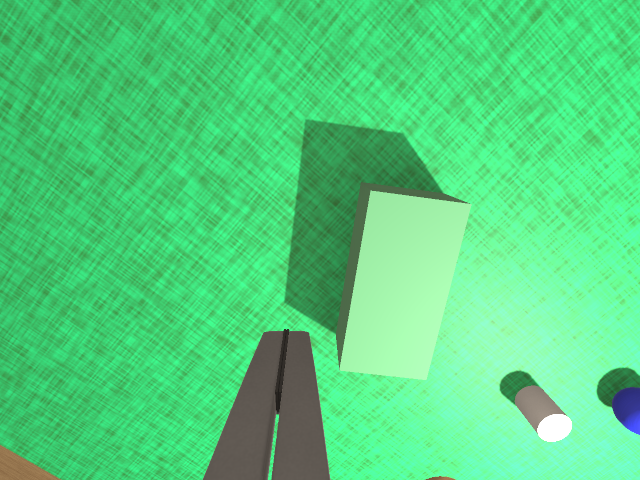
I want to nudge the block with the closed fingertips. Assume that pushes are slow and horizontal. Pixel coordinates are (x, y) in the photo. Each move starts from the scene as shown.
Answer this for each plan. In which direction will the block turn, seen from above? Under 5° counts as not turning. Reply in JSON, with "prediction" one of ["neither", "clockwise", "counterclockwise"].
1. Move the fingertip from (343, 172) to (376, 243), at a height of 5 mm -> {"prediction": "clockwise"}
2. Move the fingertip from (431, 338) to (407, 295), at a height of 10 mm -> {"prediction": "clockwise"}
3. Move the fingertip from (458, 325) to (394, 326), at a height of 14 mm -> {"prediction": "clockwise"}
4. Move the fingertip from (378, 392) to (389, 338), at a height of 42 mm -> {"prediction": "neither"}
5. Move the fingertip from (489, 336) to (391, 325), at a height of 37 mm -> {"prediction": "clockwise"}
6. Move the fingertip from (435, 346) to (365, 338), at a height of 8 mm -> {"prediction": "clockwise"}
